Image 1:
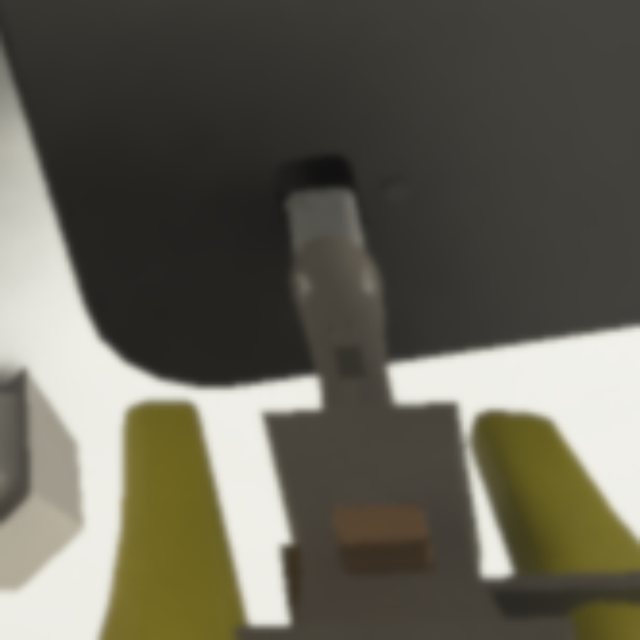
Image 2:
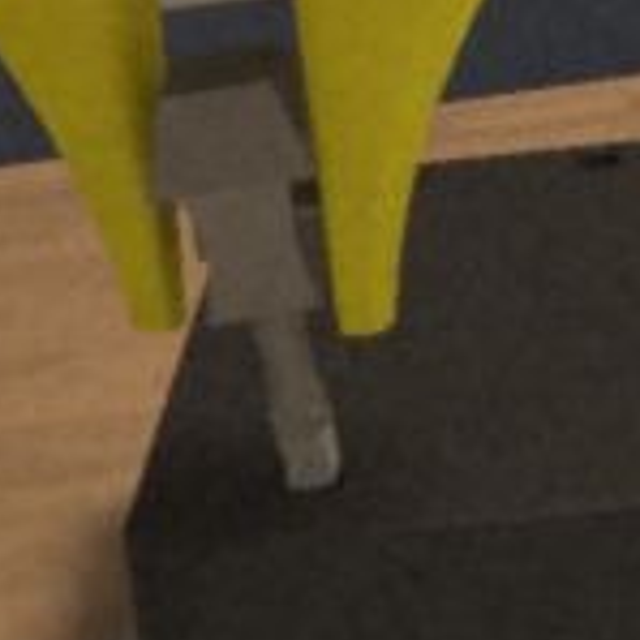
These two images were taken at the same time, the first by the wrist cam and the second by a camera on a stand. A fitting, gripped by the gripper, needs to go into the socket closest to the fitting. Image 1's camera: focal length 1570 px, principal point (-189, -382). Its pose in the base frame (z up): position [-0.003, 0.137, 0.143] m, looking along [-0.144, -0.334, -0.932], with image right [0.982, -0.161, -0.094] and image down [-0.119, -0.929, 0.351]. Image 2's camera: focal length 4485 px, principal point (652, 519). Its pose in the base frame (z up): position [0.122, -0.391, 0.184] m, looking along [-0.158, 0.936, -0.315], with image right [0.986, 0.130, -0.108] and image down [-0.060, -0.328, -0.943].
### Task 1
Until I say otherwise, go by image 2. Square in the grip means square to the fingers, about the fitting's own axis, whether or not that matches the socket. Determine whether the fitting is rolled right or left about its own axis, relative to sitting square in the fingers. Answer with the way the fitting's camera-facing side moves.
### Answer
right

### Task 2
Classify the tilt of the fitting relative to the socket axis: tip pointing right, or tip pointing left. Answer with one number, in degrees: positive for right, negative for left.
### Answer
5

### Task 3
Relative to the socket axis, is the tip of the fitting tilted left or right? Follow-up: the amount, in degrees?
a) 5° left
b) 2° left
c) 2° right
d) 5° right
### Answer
d

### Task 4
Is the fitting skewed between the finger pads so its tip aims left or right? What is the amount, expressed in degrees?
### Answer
5° right

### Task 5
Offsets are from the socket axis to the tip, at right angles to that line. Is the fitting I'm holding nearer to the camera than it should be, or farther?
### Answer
It's nearer than it should be.

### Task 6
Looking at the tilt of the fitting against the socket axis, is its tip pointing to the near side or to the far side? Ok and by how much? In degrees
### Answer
5° to the far side

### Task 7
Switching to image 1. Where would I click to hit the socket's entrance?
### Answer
(319, 202)

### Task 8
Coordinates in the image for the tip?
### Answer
(324, 224)

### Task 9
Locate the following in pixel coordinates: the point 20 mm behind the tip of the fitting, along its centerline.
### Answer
(370, 467)

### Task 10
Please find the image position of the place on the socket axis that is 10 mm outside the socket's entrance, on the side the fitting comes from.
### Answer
(348, 300)

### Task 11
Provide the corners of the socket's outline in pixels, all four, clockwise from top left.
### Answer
(269, 164), (348, 150), (369, 239), (291, 252)

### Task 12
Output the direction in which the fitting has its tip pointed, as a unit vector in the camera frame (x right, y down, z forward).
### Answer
[0.14, -0.45, 0.88]

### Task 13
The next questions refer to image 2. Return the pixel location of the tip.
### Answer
(315, 474)

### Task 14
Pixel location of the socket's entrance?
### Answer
(317, 479)

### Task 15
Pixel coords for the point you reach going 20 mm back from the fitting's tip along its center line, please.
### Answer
(273, 299)

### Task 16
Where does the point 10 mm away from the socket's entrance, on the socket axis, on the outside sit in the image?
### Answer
(305, 389)

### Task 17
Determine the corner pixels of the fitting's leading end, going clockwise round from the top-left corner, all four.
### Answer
(295, 463), (340, 456), (334, 484), (289, 492)

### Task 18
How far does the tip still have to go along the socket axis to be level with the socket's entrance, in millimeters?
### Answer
1.0 mm

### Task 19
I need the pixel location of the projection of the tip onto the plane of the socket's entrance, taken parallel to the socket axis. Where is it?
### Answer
(316, 483)

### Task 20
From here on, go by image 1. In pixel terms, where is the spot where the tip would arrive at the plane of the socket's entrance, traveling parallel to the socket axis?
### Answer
(322, 215)
